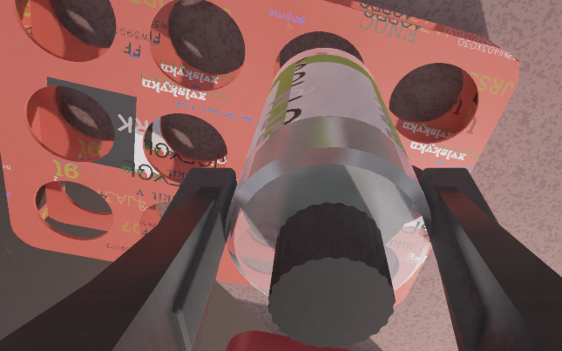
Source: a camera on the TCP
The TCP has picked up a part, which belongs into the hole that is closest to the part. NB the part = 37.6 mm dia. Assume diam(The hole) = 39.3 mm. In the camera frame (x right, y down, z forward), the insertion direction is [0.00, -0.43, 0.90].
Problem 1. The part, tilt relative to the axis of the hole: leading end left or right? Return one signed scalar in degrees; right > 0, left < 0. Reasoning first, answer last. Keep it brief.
Leading end at (324, 98)
50 mm back along its center line: (327, 177)
If it were straight, that would be at (321, 186)
The difference has a component of 4.9 px right
At about 4.31 px/mm, that's 4.9 / 4.31 = 1.1 mm
Its tail end leans asin(1.1 / 50) = 1° that way, so its leading end points left
=> -1
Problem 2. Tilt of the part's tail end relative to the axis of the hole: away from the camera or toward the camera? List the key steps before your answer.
If it were straight, the part would be seen about 24° from end-on
It's seen about 22° from end-on
Its tail end leans 24 - 22 = 2° toward the camera, so its leading end points away from the camera
=> Toward
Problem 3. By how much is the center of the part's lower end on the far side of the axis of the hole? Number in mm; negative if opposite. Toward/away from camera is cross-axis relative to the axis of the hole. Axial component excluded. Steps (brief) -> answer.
Leading end at (324, 98), hole at (319, 77)
Gap along the axis ≈ 26.0 mm
Pushed straight in, it lands at (324, 72)
Its miss has a component of 4.8 px toward the camera
Scale that way ≈ 2.22 px/mm
Offset = 4.8 / 2.22 = 2.2 mm
=> -2.2
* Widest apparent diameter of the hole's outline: 93 px
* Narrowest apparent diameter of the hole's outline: 86 px
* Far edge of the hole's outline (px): (317, 118)
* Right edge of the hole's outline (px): (365, 79)
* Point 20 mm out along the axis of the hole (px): (318, 96)
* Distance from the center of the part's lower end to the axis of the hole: 3.0 mm
